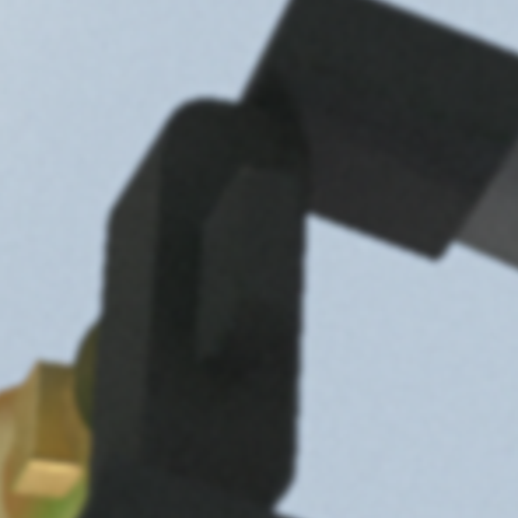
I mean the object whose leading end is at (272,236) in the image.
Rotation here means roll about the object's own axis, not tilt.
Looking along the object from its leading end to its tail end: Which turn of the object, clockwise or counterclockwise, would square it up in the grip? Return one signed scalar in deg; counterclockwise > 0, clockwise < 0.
-16.0
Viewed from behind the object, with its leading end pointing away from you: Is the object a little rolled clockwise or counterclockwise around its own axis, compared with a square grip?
clockwise
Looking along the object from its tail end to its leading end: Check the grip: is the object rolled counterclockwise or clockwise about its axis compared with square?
clockwise
